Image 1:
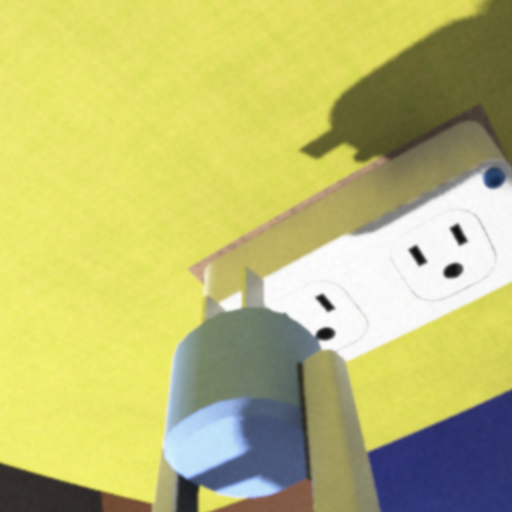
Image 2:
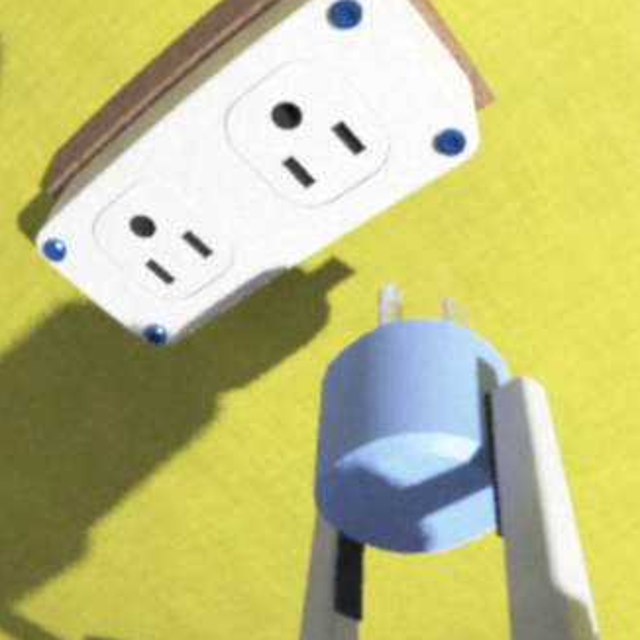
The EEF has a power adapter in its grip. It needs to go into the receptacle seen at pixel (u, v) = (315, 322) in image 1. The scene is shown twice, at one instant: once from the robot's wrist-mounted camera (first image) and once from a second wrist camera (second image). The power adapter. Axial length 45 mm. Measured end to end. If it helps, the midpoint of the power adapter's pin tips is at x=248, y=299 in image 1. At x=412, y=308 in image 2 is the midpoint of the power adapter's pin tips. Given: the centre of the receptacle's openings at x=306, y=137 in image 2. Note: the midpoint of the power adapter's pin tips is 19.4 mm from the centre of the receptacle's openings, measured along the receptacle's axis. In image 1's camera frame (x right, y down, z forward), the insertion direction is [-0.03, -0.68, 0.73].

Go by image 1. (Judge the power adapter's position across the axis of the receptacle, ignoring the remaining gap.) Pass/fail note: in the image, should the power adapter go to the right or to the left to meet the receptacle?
To the right

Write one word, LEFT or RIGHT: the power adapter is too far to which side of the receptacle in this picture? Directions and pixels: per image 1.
LEFT

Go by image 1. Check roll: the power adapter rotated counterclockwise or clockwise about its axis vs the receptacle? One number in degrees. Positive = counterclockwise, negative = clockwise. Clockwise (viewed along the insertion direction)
8

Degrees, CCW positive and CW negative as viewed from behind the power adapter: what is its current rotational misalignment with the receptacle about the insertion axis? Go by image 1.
8°

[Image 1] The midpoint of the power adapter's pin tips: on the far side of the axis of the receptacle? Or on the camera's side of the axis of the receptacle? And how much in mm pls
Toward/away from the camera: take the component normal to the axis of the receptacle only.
29 mm to the camera's side

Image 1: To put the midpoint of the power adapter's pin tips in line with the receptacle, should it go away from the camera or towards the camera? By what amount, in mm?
29 mm away

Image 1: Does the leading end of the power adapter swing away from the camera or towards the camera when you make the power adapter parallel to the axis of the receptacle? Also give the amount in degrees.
1 degree towards

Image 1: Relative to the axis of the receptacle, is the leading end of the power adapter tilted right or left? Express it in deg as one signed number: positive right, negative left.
1
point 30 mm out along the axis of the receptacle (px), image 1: x=326, y=403
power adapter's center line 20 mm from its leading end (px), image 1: x=248, y=361
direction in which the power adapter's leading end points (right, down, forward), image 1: [-0.01, -0.68, 0.73]
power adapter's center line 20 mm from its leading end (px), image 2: x=414, y=385
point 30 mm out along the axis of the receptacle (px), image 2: x=285, y=227
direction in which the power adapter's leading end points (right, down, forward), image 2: [-0.04, -0.69, 0.72]
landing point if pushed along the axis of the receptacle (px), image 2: x=412, y=247
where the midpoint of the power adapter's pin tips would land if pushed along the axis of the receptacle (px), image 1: x=247, y=250

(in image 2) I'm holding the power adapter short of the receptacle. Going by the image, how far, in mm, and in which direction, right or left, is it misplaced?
23 mm, right

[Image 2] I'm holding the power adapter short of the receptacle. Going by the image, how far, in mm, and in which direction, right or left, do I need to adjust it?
23 mm, left

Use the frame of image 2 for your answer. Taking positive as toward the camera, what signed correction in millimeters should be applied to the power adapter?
+24 mm

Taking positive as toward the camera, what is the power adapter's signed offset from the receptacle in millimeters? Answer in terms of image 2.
-24 mm
